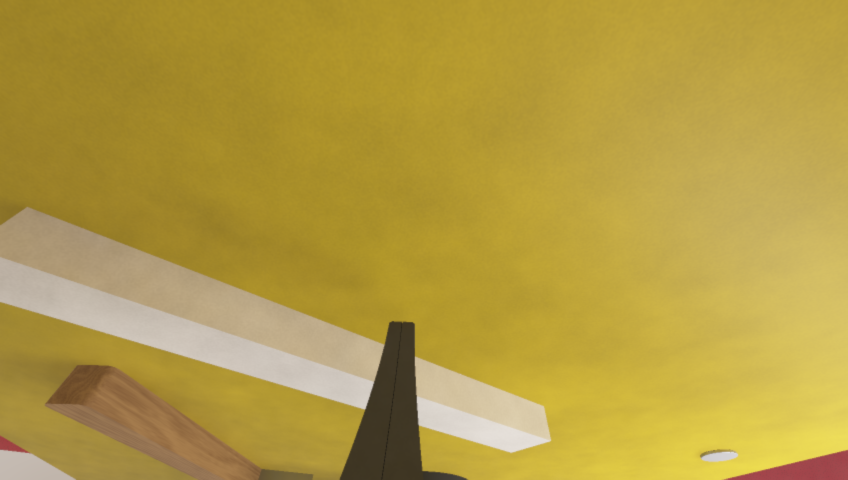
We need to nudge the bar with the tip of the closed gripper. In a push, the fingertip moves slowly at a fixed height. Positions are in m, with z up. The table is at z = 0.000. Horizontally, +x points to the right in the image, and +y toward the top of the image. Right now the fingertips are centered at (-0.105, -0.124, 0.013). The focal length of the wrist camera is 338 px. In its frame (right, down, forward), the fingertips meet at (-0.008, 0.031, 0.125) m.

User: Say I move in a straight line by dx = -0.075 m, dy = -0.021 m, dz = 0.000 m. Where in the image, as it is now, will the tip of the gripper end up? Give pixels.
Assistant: (227, 346)

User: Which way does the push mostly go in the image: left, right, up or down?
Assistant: left

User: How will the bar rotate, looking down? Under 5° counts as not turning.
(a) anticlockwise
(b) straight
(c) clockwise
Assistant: a
